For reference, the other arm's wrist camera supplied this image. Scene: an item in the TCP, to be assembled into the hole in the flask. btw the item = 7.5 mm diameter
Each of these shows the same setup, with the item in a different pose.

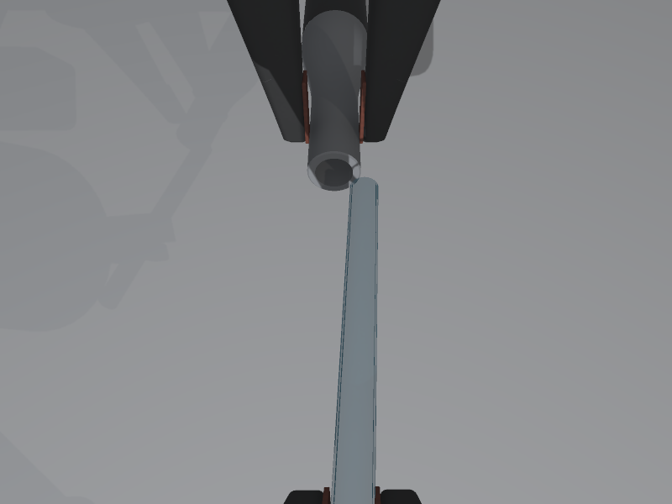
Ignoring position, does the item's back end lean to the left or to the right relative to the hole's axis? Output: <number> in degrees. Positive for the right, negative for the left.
-3
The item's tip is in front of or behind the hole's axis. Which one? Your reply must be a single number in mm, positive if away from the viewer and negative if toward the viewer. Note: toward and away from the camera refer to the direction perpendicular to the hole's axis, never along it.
-0.2
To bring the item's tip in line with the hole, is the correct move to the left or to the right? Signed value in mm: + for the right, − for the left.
-8.1
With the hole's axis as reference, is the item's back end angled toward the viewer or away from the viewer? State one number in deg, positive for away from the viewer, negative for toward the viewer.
0
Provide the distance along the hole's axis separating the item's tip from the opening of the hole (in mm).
5.9

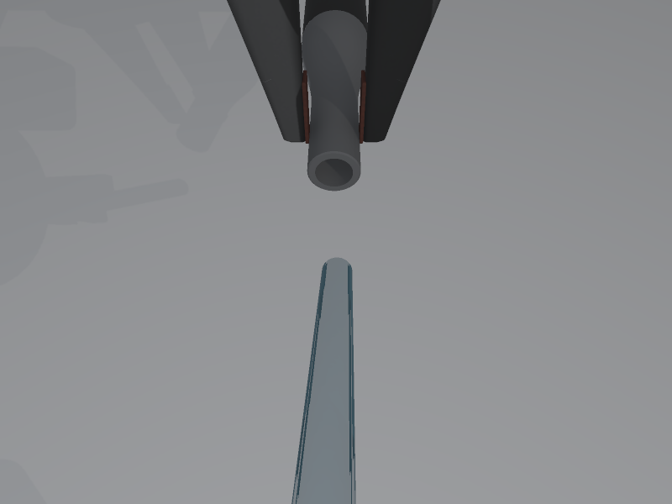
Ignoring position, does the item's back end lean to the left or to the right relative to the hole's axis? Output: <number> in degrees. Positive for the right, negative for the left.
-2
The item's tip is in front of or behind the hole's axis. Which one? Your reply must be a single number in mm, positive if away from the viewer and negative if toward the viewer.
5.7
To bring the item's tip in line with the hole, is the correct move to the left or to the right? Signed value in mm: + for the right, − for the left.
-1.0
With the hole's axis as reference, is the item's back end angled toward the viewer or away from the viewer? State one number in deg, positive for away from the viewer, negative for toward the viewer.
-30
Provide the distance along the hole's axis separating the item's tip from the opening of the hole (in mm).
28.7

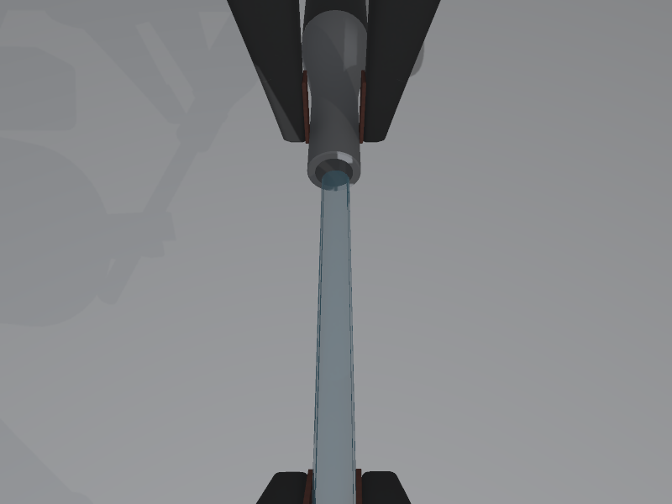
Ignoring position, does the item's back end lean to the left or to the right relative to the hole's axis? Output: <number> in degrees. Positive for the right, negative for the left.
0
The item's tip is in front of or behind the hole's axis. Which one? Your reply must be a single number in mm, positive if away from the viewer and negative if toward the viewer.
0.0
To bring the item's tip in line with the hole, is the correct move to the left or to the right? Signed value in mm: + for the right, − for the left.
-0.4
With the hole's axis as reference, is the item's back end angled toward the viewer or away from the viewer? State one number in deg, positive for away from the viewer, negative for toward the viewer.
0
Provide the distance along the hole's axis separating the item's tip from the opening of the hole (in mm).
3.0

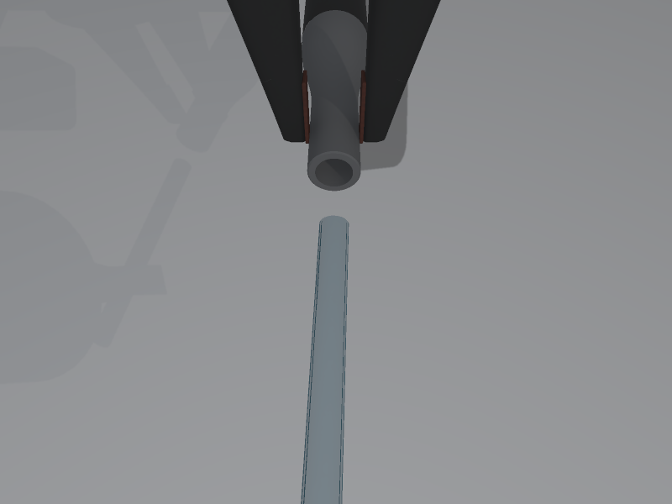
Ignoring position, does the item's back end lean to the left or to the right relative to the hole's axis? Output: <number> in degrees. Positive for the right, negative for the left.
-2
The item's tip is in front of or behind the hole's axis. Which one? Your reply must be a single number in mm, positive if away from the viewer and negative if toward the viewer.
1.6
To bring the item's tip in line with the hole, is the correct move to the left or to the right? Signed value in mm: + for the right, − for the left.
-0.1
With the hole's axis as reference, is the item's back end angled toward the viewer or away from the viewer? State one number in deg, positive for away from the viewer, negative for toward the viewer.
5
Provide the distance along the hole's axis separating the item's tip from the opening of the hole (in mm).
17.1

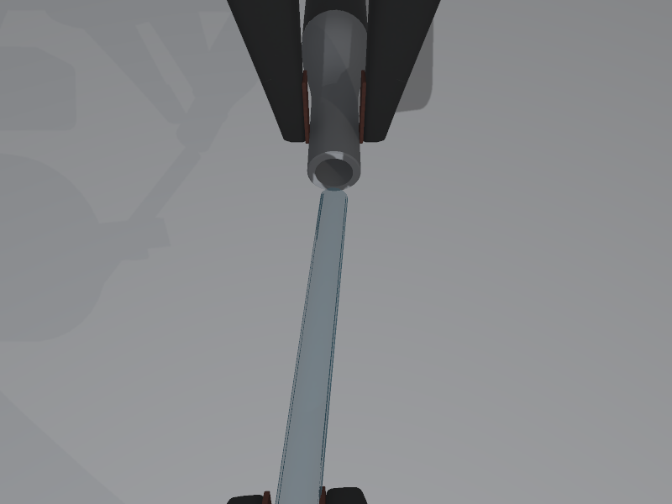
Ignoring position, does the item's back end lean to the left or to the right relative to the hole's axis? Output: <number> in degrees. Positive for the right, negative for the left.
-4
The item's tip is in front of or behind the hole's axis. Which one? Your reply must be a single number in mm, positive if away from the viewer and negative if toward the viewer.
3.4
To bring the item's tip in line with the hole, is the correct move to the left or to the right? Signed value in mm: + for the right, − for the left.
-0.1
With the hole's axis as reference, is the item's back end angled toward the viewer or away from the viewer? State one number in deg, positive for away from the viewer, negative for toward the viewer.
-3
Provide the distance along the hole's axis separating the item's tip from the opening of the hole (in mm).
6.1

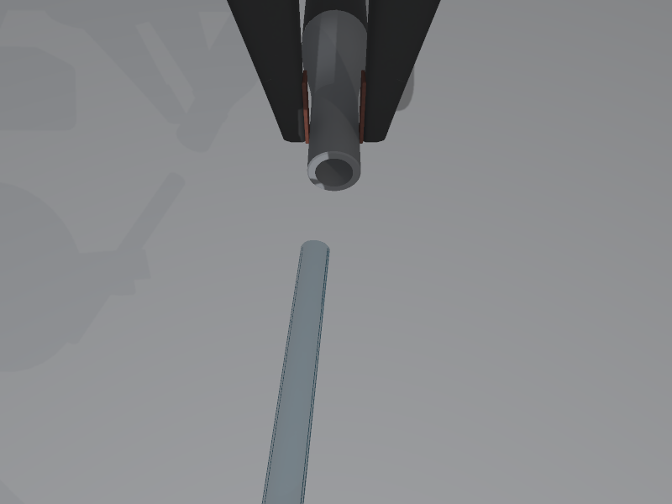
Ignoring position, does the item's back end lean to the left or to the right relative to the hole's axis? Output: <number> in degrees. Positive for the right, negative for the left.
-4
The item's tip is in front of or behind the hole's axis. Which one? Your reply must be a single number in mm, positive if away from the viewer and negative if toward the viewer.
7.4
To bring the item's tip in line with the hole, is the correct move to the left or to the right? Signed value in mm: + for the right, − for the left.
4.5
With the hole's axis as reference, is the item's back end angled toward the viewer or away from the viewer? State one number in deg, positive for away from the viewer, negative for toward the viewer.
-1
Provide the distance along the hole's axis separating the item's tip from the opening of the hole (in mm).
20.7

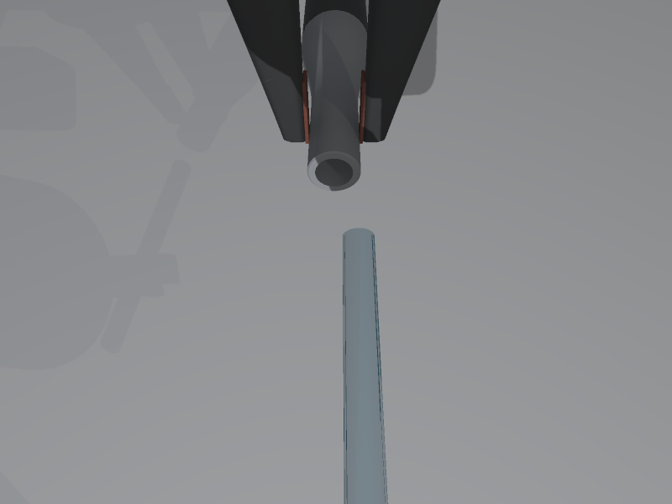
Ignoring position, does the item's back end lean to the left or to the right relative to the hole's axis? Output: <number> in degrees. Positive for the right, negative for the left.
0
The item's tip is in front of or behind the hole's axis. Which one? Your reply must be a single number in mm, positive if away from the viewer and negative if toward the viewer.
-3.4
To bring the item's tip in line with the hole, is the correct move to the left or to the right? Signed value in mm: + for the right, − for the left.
-6.0
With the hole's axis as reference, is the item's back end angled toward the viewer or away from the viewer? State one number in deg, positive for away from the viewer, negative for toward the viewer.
6
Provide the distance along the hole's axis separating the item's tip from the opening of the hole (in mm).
25.1
